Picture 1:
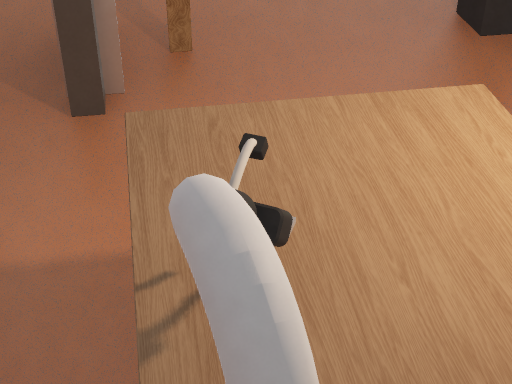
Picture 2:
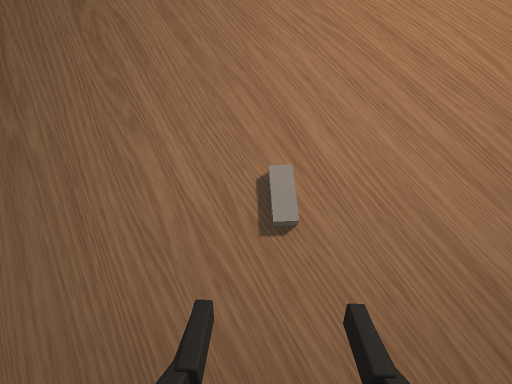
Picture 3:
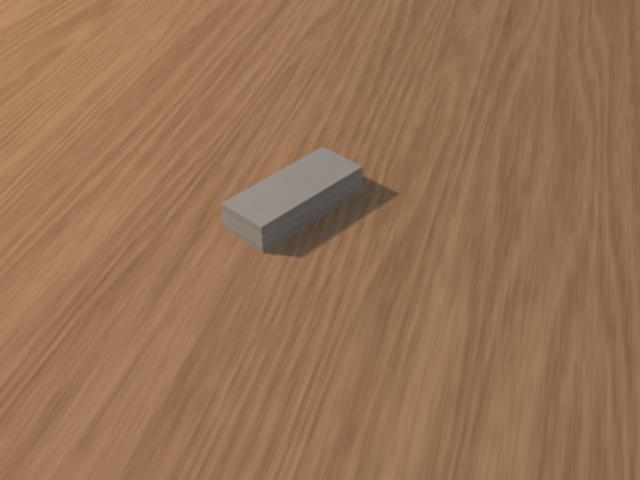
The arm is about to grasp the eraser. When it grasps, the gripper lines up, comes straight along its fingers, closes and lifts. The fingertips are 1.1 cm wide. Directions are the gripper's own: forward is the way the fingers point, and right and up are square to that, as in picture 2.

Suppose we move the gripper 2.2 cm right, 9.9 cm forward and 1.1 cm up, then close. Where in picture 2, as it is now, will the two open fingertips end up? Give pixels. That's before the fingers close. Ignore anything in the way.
[261, 195] and [338, 197]

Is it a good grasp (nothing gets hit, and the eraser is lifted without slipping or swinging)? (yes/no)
no
